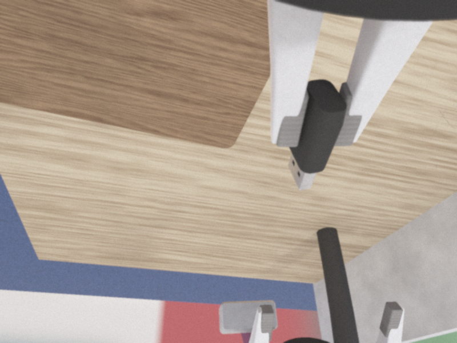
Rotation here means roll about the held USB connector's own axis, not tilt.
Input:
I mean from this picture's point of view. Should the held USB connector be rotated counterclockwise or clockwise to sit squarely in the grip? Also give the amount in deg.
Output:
13° clockwise
